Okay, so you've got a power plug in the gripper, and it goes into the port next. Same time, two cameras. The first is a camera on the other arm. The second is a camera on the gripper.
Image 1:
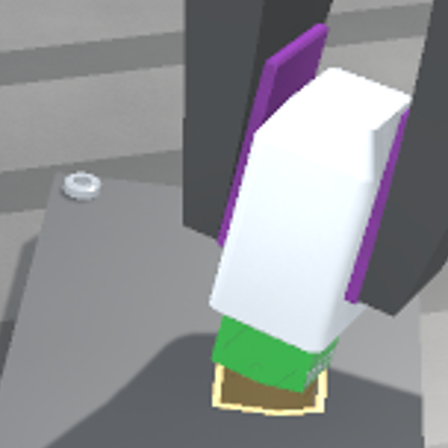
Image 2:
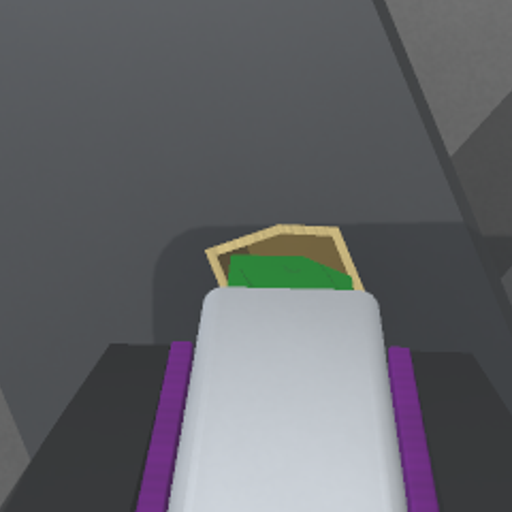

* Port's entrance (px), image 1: (269,381)
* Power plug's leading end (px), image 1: (273,360)
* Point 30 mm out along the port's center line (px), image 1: (297,218)
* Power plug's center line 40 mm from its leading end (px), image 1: (339,137)
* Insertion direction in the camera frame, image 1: [0.01, 0.83, 0.56]
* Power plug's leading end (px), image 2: (290,318)
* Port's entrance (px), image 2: (294,294)
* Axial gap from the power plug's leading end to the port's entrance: 4.2 mm
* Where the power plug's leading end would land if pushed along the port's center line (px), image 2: (294,294)
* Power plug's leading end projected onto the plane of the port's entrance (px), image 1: (269,382)

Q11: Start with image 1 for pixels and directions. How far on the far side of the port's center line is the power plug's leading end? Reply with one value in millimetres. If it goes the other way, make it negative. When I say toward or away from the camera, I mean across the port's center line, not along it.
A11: 0.0

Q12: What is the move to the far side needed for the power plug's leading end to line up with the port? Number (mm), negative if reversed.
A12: 0.0

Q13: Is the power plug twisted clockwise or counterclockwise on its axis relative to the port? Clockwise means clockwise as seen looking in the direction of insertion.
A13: Clockwise

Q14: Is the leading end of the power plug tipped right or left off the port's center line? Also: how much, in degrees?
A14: Left, 5.7°

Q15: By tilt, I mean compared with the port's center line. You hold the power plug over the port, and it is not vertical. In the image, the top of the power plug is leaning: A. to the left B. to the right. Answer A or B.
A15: B
